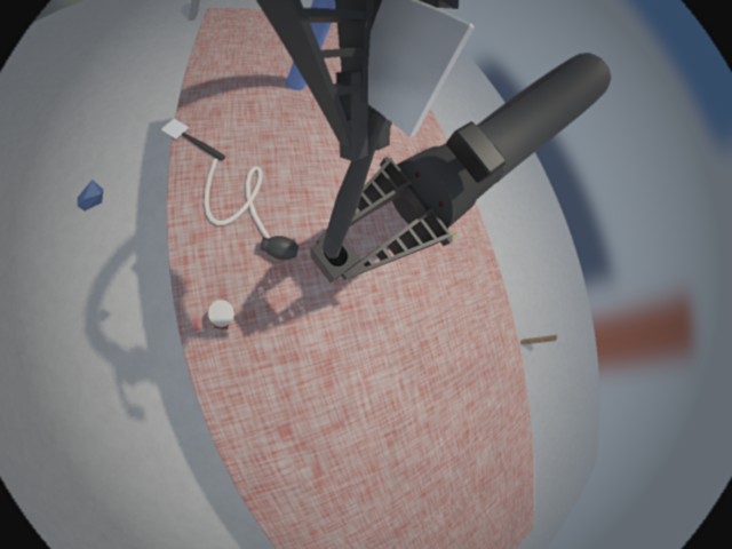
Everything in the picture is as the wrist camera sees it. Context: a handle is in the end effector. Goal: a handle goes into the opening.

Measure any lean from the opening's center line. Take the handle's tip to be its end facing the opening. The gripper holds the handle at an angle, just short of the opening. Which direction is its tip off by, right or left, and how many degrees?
Left, 5.3 degrees
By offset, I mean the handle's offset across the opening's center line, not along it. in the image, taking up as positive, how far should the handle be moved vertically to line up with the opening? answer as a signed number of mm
+5 mm
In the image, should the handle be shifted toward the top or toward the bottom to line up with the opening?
Toward the top
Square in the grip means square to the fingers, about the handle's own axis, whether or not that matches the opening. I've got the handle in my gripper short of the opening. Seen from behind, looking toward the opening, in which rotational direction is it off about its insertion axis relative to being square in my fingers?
Clockwise
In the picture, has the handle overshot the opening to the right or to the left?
It has overshot to the left.
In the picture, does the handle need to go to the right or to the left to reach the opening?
It needs to go to the right.
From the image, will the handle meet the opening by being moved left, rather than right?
No
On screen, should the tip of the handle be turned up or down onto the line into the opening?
up
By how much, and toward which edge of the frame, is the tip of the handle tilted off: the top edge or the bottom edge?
18.9° toward the bottom edge
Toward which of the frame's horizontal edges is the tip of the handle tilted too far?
Toward the bottom edge
